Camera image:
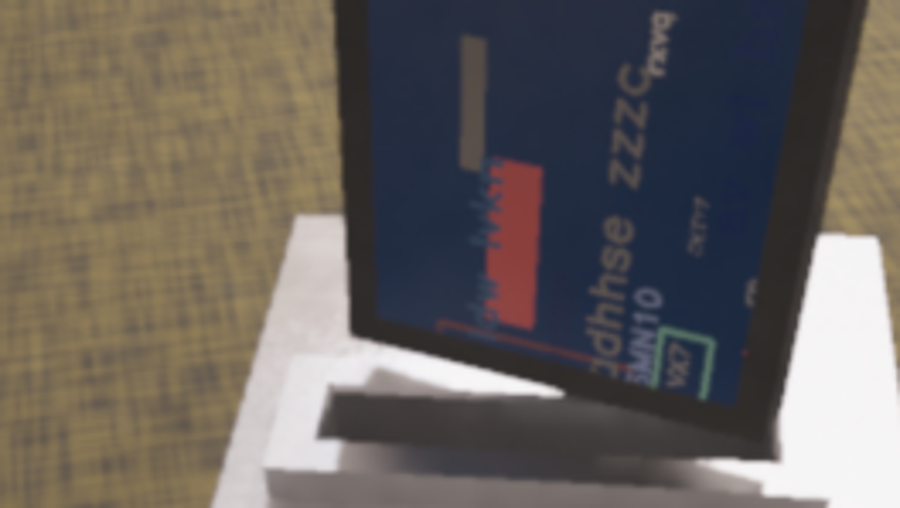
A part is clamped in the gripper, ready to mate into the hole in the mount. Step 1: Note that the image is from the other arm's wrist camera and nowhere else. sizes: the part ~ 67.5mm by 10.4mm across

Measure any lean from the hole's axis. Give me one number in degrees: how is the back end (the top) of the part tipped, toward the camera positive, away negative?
-5°
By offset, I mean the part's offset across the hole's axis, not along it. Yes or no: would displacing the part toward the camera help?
Yes
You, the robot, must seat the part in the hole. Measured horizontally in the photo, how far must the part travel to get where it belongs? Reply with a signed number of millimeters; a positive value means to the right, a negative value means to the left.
-1.3 mm
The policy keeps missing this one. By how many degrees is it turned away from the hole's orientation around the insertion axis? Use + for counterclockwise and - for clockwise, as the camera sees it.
-19°
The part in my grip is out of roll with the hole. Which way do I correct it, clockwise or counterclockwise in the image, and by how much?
Counterclockwise, by 19°.
